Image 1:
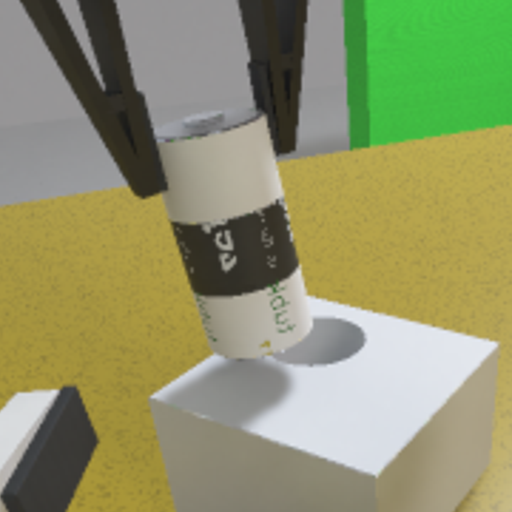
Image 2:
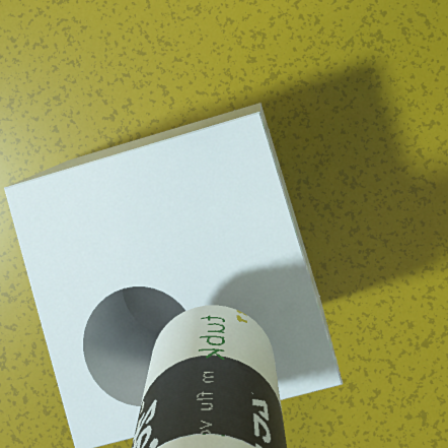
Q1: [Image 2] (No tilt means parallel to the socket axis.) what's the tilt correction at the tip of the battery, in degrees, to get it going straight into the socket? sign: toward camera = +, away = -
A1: -5°
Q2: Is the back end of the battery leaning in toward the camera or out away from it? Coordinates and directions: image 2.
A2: away
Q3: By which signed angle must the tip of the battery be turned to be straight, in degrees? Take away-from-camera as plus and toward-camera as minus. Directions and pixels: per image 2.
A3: +5°
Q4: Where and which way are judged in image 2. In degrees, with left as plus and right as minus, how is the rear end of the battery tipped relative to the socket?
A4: -6°
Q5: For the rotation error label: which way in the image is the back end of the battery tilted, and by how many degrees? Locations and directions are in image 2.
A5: Right, 6°
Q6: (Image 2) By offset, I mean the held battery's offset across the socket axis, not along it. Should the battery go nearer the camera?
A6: No
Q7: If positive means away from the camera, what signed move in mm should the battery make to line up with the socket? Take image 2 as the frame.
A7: +7.6 mm
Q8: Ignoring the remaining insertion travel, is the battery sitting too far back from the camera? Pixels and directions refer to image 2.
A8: No.
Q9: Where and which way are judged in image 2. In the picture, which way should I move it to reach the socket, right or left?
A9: left
